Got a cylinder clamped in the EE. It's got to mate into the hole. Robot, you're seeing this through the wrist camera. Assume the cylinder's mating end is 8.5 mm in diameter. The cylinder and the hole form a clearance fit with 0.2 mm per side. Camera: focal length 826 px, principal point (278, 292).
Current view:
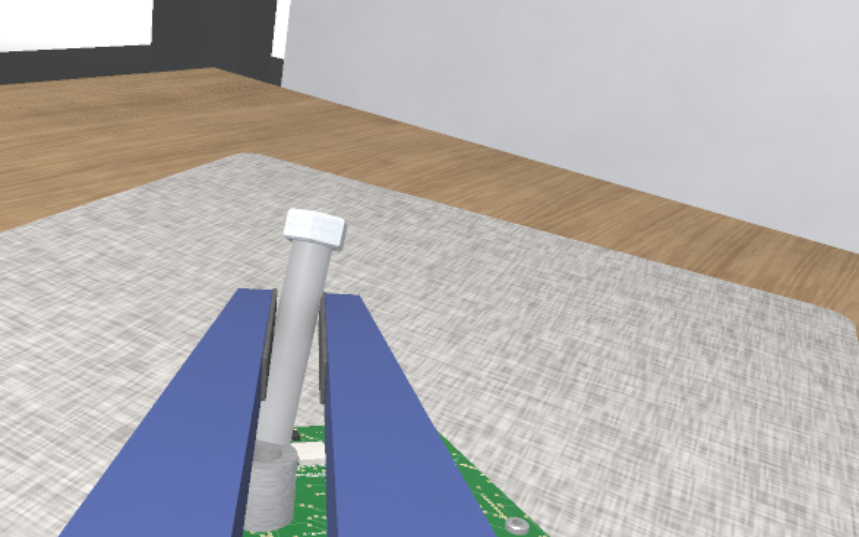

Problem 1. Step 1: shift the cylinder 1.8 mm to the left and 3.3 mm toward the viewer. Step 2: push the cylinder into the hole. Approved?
No. Swing the cylinder's back end 9° to the left and 16° toward the viewer, pivoting on its tip. Then make that move, and push it straight in.
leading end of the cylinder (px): (270, 439)
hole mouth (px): (260, 452)
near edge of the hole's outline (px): (259, 462)
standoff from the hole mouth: 1.4 mm
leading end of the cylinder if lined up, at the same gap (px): (260, 445)
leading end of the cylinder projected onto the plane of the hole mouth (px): (269, 445)
